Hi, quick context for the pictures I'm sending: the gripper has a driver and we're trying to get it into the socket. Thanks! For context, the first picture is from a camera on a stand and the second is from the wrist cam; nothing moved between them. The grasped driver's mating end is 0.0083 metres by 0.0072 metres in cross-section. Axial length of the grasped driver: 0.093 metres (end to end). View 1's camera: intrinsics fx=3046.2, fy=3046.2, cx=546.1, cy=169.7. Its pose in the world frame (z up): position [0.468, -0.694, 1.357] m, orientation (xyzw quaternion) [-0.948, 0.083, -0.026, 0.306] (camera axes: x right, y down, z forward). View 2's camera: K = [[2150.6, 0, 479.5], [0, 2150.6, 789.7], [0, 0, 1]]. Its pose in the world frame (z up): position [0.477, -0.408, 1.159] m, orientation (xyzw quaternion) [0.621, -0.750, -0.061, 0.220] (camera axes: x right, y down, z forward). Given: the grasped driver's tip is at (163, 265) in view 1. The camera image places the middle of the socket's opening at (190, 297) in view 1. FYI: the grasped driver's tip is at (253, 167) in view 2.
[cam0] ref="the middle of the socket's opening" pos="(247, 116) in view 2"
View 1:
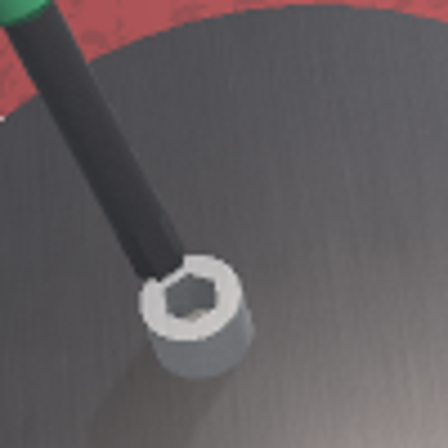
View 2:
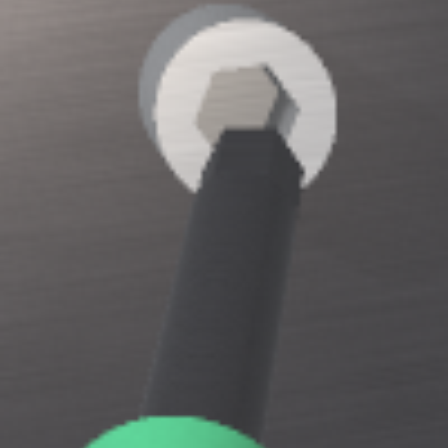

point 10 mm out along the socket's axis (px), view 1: (178, 261)
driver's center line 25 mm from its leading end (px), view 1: (97, 142)
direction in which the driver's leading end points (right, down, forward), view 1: [0.30, 0.73, 0.61]
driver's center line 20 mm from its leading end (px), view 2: (231, 278)
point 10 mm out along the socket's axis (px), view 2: (268, 137)
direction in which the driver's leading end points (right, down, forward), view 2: [0.00, -0.63, 0.78]
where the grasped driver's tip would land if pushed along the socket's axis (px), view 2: (237, 150)
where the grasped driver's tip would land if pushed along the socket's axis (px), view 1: (172, 294)
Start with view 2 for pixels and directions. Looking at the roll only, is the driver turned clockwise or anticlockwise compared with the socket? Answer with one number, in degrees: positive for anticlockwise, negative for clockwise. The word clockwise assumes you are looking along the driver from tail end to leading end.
-3
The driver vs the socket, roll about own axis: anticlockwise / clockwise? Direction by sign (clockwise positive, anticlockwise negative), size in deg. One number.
3
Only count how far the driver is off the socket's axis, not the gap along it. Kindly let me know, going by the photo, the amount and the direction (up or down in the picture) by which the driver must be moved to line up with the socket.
Up, 3 mm
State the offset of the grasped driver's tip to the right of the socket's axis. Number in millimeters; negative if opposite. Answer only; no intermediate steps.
-1
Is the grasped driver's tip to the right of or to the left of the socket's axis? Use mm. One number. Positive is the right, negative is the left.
-1
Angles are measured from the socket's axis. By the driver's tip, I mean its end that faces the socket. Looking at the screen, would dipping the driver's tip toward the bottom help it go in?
Yes
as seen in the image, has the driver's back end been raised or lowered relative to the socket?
it's been lowered.
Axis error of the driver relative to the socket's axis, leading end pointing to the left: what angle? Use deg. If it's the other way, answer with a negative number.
-15
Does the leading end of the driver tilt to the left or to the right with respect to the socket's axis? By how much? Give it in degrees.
right, 15 degrees
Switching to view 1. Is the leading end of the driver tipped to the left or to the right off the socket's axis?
right
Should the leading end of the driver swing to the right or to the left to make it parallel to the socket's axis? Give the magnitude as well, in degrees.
left, 8 degrees
